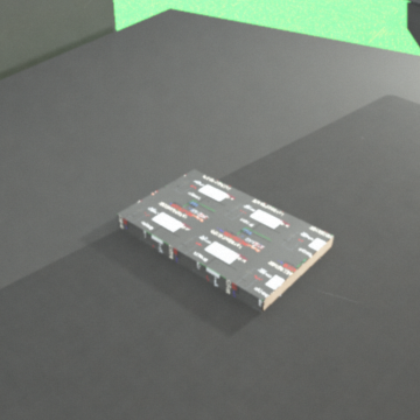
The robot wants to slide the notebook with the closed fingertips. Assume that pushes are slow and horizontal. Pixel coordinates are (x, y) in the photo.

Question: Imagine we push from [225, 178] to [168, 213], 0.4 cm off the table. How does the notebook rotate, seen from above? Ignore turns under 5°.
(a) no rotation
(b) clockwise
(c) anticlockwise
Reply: c
